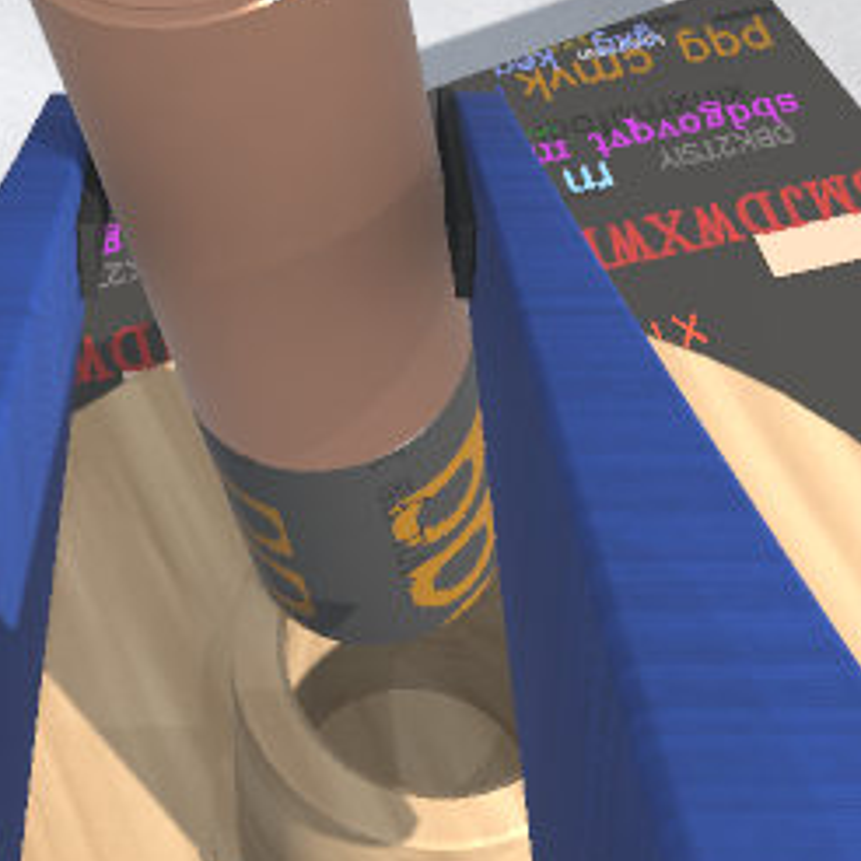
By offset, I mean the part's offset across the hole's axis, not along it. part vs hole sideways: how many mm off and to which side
5 mm, left
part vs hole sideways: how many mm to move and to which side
5 mm, right
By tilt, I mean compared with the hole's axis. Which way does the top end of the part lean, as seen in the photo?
Left
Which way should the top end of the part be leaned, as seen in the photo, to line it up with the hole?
Right
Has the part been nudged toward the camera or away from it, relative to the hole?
Away from it
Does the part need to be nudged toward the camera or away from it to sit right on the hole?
Toward it
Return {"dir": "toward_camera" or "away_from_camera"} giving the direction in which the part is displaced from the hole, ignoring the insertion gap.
{"dir": "away_from_camera"}
